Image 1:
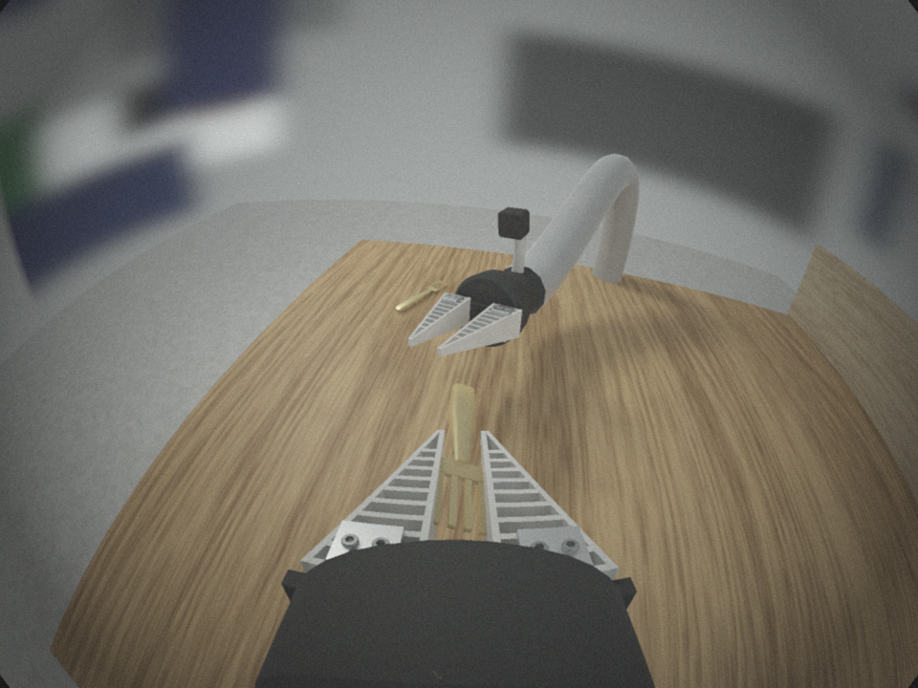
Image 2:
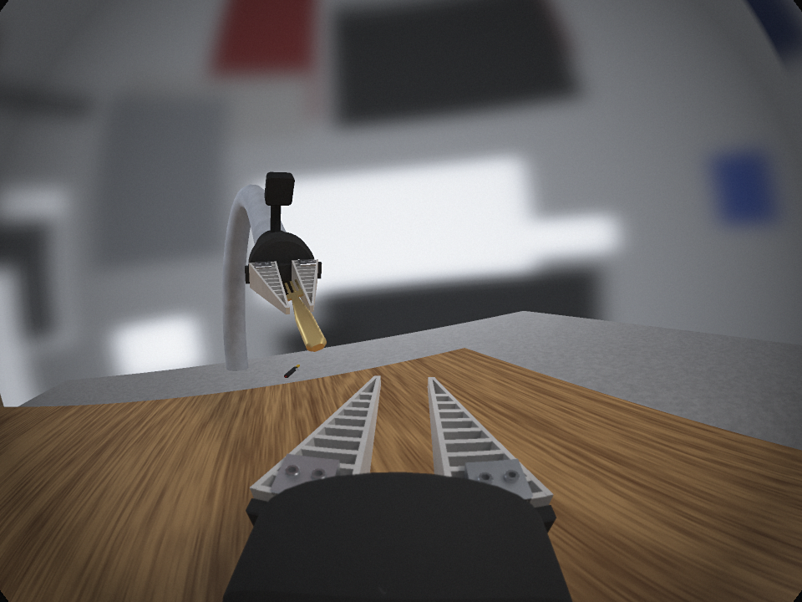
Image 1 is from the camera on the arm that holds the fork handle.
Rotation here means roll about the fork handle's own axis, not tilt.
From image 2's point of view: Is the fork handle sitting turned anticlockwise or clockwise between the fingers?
Anticlockwise
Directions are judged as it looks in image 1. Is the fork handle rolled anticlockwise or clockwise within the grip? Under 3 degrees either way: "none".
Clockwise
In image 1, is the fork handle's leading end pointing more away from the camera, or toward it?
Away
